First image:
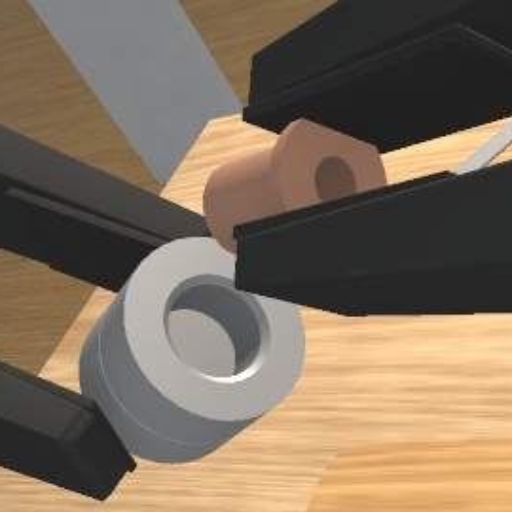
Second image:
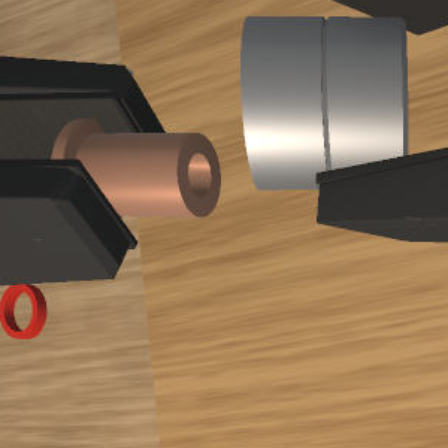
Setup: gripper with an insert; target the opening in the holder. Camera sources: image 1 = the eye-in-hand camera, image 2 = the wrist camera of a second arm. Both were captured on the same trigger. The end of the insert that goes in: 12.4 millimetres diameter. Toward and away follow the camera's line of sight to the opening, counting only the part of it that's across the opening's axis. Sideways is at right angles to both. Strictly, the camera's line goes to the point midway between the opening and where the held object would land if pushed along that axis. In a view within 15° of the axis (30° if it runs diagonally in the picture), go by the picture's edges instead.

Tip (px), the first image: (242, 209)
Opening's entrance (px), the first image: (218, 328)
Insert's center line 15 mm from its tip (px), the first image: (312, 190)
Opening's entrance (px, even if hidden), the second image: (254, 105)
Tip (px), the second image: (200, 175)
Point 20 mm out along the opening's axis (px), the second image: (125, 105)
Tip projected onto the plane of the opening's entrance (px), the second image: (249, 175)
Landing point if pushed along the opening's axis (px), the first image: (222, 233)

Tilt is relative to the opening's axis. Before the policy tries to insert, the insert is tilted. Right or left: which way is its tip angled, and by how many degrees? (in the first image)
Left, 19 degrees

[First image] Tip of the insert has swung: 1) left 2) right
1

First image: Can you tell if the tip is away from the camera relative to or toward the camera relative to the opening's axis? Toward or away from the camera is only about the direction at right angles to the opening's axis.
Away

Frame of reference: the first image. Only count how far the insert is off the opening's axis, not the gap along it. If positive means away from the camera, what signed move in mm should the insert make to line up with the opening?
-11 mm

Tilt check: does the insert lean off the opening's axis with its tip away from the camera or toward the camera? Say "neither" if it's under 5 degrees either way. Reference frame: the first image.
neither

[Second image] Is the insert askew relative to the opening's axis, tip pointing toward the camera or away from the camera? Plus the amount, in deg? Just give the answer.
Toward, 19 degrees

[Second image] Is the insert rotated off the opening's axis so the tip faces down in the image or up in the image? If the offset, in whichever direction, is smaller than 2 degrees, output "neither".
neither
